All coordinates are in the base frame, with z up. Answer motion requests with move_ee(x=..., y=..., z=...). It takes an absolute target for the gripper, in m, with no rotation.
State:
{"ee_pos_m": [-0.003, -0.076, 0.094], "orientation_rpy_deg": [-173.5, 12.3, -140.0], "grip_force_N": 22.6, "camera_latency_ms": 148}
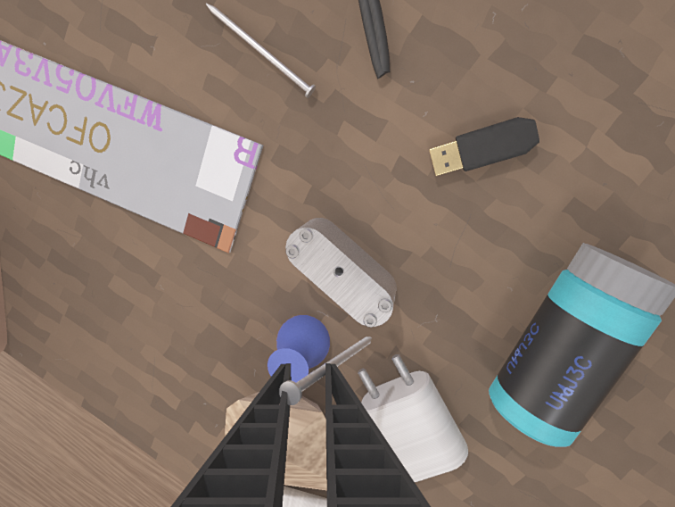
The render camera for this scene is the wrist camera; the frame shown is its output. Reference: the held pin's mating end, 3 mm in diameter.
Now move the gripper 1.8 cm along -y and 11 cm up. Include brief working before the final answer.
Now at [-0.003, -0.076, 0.094]
Move by [0.000, -0.018, 0.110]
x: -0.003 + 0.000 = -0.003
y: -0.076 - 0.018 = -0.094
z: 0.094 + 0.110 = 0.204
Answer: move_ee(x=-0.003, y=-0.094, z=0.204)
